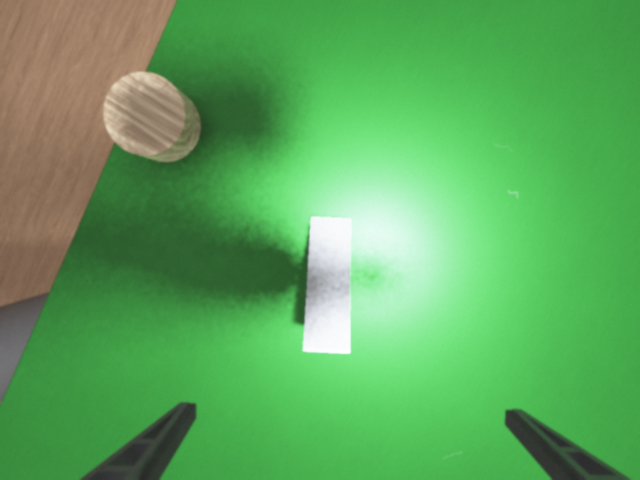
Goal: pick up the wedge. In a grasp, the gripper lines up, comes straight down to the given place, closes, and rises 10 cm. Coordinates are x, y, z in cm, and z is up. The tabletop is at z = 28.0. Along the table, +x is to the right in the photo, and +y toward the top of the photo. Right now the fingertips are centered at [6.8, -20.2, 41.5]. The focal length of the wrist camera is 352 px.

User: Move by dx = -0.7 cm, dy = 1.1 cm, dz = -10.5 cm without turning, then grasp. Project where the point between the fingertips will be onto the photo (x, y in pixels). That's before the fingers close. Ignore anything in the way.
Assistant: [323, 293]

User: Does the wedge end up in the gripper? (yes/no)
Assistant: no

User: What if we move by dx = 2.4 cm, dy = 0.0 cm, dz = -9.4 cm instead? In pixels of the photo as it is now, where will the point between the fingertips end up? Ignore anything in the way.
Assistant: [379, 317]

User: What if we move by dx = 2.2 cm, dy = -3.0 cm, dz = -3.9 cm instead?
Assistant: [396, 428]

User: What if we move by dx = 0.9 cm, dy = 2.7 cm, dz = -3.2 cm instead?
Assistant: [367, 296]

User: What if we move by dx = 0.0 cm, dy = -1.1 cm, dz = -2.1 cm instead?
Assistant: [345, 409]

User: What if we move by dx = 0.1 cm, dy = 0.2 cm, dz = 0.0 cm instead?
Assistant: [355, 407]

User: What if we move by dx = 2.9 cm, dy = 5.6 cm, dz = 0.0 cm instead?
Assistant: [454, 223]

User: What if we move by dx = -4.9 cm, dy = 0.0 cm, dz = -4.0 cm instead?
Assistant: [221, 357]

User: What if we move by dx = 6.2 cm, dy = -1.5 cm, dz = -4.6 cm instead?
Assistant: [487, 385]
